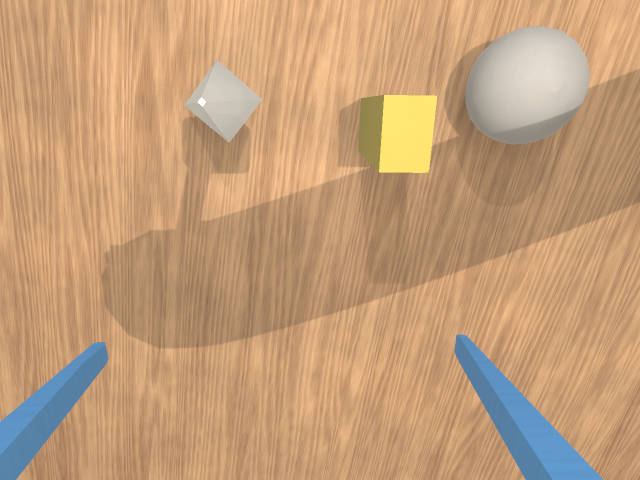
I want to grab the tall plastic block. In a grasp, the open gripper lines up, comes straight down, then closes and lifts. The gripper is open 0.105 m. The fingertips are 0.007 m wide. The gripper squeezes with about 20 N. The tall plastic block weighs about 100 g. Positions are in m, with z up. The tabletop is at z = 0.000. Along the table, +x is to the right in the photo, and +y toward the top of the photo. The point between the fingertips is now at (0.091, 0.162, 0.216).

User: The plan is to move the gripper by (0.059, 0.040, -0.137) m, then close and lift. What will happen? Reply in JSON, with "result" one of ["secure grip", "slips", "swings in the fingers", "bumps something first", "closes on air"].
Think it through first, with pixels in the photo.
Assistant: Open fingertips: (307, 157) and (479, 155)
Their height above the table: 0.078 m
Way in: clear.
The fingers overlap it by 0.022 m from their tips.
Width at the pads: 0.027 m
Once gripped, the pads press on it head-on.
Weight: about 100 g
Center of mass: (389, 129), 0.014 m horizontally from the middle of where it's gripped
The pads can hold that.
Answer: {"result": "secure grip"}

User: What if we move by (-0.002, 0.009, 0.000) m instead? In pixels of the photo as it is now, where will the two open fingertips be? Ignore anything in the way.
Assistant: (95, 324) and (453, 318)

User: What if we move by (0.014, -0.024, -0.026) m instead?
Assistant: (187, 362) and (459, 356)

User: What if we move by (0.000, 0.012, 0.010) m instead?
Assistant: (79, 335) and (473, 327)

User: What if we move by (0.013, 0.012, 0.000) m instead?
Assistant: (145, 313) and (505, 306)

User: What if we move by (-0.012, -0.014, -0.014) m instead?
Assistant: (99, 360) and (402, 354)

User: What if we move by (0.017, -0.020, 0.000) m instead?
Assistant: (172, 402) and (501, 395)

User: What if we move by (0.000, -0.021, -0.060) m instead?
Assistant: (179, 310) and (405, 306)
